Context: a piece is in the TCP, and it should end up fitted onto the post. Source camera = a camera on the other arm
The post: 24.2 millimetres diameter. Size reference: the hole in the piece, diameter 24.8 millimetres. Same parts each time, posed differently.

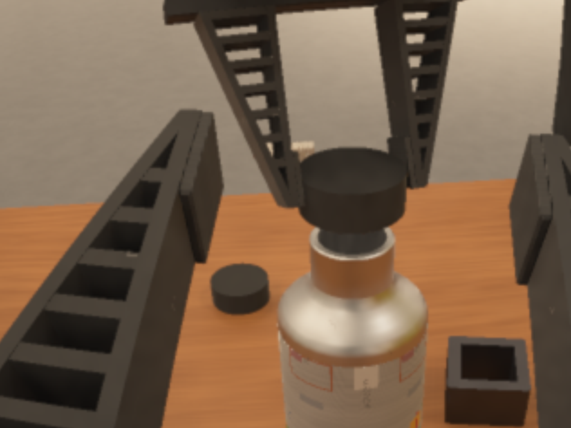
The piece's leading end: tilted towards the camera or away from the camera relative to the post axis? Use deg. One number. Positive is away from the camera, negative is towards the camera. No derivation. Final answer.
0
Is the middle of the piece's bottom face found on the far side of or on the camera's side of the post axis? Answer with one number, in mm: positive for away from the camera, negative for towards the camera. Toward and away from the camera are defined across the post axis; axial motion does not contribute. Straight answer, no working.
0

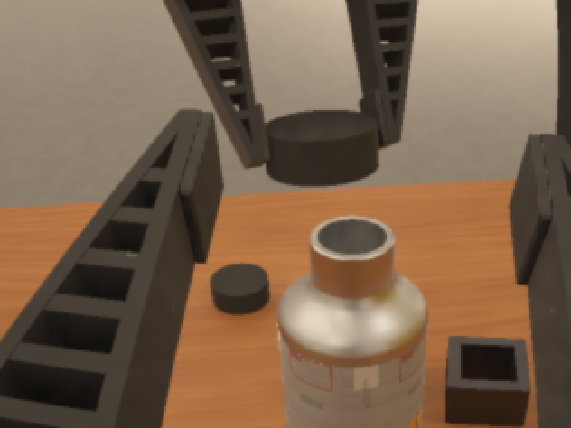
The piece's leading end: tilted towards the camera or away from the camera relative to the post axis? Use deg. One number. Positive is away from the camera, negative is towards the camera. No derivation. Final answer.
-6
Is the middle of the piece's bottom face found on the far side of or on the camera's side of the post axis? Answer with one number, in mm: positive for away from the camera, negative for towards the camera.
-4

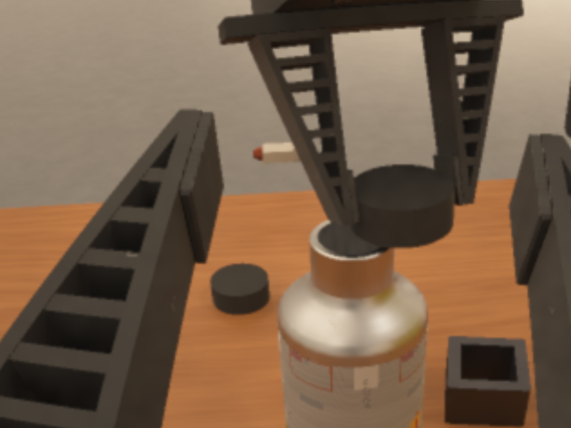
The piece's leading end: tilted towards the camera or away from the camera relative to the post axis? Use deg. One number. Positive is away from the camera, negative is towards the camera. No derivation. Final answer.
-1
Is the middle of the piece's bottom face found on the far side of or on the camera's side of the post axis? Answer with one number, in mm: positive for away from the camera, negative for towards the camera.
5

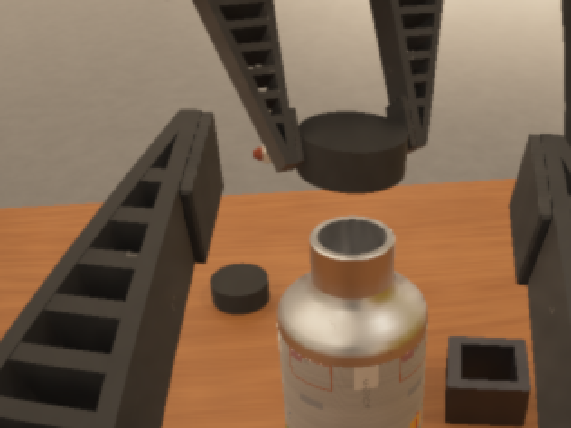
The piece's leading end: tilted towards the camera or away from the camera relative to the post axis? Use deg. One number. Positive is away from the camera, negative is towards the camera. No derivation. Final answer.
-1
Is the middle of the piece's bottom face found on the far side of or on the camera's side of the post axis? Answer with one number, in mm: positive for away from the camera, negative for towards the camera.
3

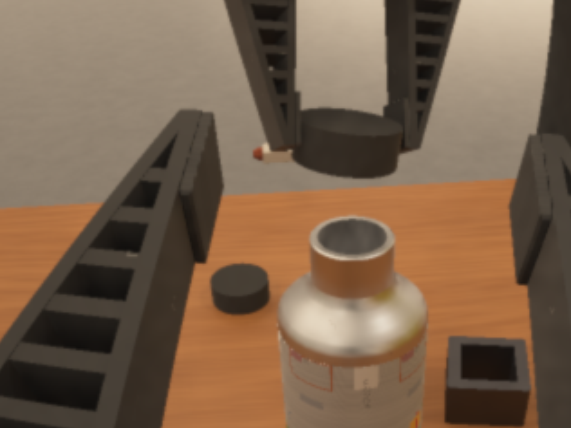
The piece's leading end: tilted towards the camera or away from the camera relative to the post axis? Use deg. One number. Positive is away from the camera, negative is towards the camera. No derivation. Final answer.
-8
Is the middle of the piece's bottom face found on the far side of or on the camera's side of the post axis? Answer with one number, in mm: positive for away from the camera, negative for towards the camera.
7

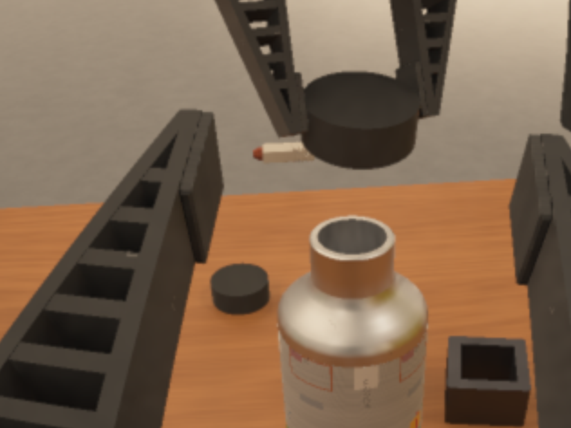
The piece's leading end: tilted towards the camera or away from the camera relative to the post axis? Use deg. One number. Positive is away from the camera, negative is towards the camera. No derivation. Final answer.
9
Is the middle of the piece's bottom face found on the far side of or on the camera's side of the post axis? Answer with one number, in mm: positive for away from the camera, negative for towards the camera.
-4

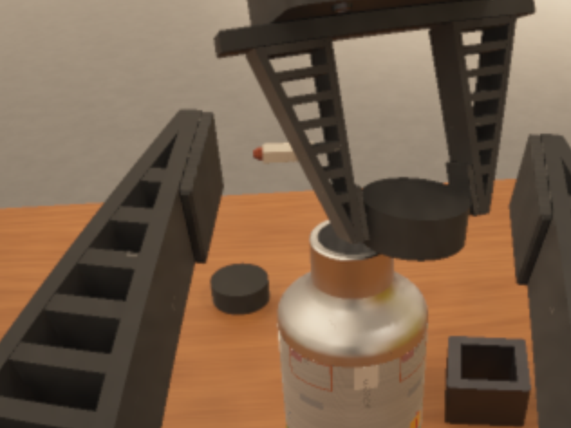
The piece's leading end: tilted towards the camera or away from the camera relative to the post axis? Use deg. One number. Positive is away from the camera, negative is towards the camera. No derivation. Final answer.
-5
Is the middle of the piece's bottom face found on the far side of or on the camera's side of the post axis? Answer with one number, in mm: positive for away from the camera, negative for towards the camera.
-5

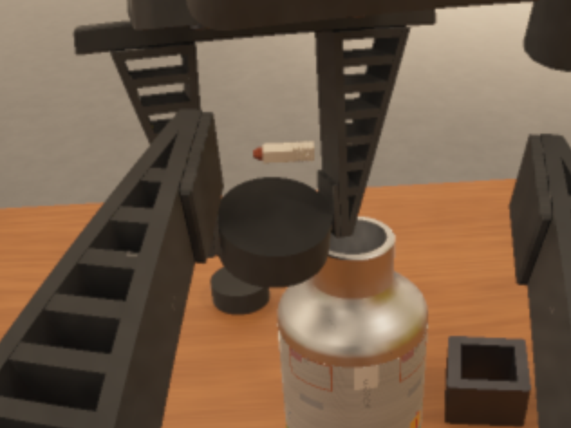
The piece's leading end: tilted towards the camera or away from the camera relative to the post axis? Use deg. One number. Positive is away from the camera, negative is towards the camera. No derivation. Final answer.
14
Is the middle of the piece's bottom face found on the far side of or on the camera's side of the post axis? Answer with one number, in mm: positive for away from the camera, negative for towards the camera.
-12
